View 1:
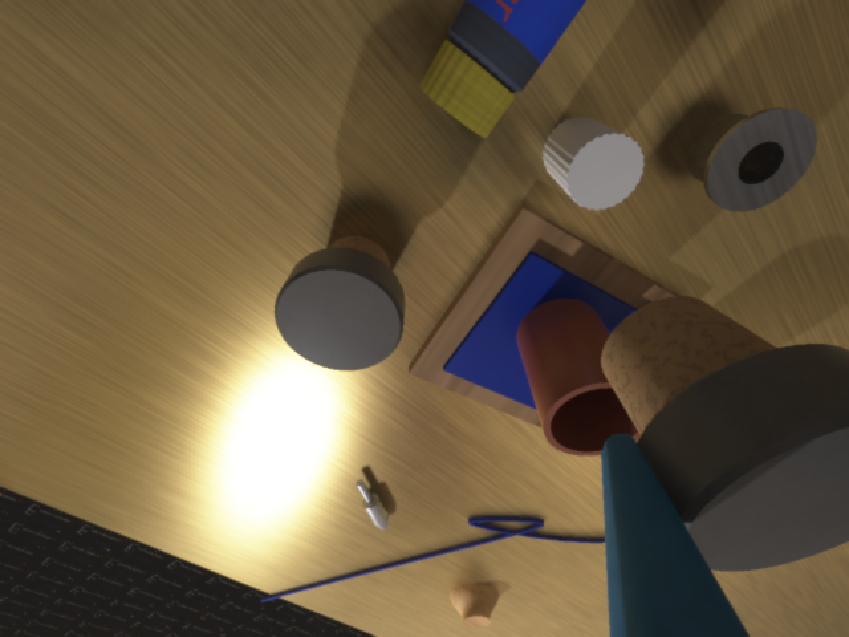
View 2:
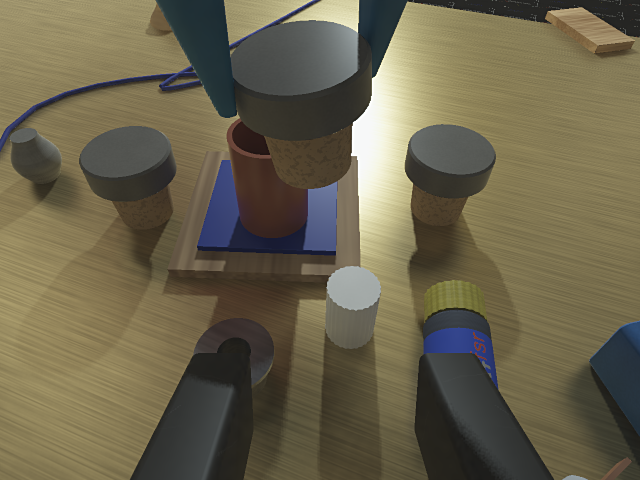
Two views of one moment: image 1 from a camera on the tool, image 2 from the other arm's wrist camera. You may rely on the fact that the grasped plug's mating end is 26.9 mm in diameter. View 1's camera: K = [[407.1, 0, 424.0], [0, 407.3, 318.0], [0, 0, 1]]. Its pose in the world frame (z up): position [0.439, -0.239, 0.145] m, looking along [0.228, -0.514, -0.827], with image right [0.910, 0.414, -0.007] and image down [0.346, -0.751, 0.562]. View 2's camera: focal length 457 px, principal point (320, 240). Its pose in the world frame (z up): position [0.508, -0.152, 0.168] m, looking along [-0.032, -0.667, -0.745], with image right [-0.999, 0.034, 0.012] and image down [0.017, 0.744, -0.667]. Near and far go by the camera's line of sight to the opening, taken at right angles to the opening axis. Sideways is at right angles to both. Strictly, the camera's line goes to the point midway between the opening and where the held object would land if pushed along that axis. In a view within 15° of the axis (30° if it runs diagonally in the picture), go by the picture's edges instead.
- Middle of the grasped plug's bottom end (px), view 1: (657, 345)
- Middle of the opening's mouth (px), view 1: (597, 421)
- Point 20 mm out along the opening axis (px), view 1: (625, 483)
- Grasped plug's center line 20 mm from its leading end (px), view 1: (726, 417)
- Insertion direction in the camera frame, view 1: [0.01, -0.56, 0.83]
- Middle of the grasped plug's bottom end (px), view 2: (313, 161)
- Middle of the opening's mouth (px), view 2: (267, 133)
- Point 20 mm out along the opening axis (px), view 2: (262, 86)
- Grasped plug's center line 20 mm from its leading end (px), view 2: (305, 108)
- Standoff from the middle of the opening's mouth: 13.4 mm
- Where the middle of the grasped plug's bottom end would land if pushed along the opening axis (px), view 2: (312, 192)
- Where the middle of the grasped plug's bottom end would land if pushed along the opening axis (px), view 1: (631, 311)

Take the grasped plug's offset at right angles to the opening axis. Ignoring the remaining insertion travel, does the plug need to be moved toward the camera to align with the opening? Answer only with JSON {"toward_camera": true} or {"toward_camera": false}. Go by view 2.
{"toward_camera": false}

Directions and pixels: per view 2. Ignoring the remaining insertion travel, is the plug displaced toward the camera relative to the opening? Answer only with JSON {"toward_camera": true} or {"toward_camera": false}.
{"toward_camera": true}

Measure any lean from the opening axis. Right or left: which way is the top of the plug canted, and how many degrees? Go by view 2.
Left, 6 degrees

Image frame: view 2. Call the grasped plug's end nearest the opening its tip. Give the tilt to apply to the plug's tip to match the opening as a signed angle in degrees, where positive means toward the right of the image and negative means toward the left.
-6°

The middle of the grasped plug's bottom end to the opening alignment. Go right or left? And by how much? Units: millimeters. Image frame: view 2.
Left, 15.6 mm

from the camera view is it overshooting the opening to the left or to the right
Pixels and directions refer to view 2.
to the right

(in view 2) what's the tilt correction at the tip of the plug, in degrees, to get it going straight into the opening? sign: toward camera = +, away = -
+3°

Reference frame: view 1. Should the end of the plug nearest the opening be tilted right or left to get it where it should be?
right

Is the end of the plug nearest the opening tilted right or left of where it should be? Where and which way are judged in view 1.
left
